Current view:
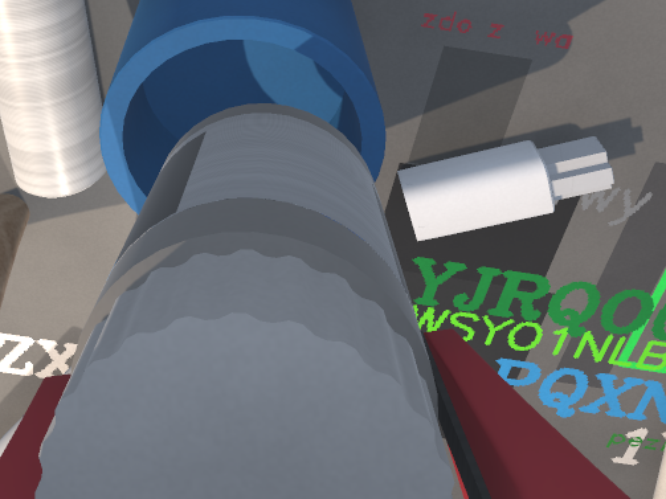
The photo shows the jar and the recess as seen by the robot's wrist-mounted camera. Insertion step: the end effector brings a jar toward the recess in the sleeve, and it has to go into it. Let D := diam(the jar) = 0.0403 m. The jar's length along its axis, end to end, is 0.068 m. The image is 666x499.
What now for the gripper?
Swing the jar's tail end 2.6° right and 17.3° to the far side, pivoting on its leading end. Move the jar 4.6 mm left and 8.4 mm to the near side. Then guide it straight in.

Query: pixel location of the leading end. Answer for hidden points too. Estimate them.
(265, 208)

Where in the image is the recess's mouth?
(241, 145)

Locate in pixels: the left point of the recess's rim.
(122, 143)

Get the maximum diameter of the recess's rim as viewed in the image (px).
239 px

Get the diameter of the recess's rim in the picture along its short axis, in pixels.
197 px

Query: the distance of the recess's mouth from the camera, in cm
13.9 cm

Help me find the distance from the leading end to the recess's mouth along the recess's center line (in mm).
7.2 mm

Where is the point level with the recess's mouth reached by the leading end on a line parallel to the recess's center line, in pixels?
(265, 182)

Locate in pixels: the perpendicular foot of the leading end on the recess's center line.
(240, 169)

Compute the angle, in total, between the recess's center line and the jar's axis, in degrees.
17.5°
